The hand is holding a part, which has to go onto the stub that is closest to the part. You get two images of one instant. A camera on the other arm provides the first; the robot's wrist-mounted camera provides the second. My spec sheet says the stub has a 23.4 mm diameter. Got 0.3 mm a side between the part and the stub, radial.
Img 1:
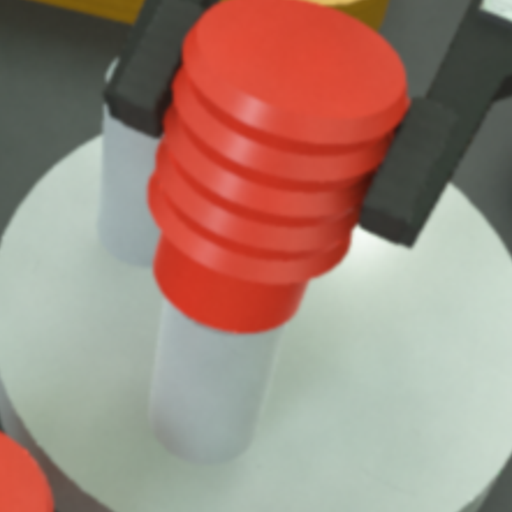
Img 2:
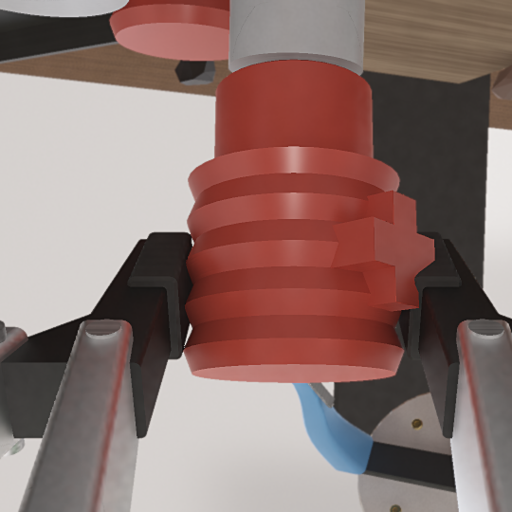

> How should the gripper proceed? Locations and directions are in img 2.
Tilt the part's rear end 13 degrees to the far side, pivoting on its leading end. Shift the part 2 mm to the near side. Then guide it straight on.

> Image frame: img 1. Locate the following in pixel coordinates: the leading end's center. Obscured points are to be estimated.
(227, 278)

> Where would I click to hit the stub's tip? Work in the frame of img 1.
(231, 282)

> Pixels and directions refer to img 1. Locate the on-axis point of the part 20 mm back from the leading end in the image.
(254, 194)

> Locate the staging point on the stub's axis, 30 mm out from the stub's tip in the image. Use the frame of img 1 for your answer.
(253, 177)

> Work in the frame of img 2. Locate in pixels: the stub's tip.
(295, 70)

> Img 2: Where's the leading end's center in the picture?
(293, 95)

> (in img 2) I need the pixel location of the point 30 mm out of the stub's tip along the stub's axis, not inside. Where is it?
(290, 242)

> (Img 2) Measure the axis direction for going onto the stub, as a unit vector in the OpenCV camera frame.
[0.03, -1.00, -0.03]

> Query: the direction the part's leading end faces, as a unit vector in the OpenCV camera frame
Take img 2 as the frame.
[0.00, -0.98, 0.20]

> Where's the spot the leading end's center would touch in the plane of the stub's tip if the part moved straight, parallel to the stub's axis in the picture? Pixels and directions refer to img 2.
(294, 73)

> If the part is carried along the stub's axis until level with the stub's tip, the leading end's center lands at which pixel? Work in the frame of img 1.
(224, 291)
